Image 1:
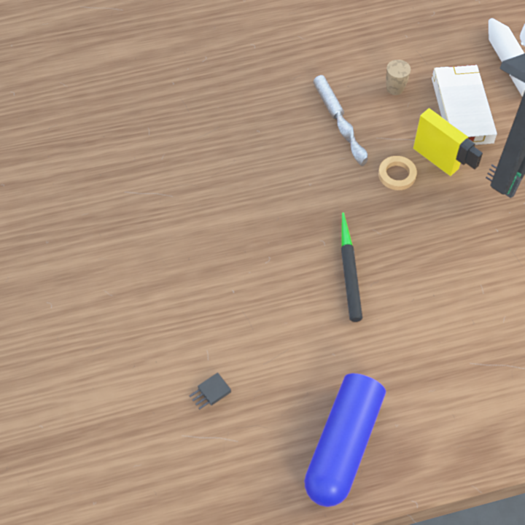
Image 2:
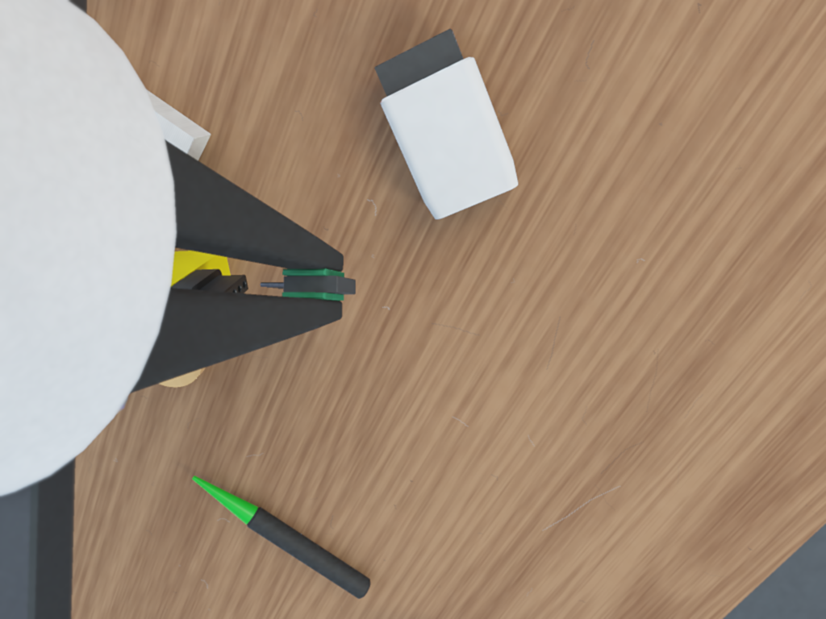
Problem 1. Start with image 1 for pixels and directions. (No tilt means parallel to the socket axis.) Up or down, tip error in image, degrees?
Down 3°

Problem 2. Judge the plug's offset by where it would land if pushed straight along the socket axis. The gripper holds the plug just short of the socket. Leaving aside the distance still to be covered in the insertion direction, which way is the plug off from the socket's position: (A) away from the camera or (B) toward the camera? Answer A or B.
A

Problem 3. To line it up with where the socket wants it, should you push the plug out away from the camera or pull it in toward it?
Pull in

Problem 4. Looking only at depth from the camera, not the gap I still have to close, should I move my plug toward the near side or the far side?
Toward the near side.

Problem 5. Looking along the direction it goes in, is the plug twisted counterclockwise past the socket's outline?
No.

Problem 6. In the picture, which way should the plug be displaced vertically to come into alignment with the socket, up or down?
Up

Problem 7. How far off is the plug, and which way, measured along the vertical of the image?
1 mm toward the bottom

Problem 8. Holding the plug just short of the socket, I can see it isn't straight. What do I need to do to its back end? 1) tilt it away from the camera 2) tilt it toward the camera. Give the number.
1
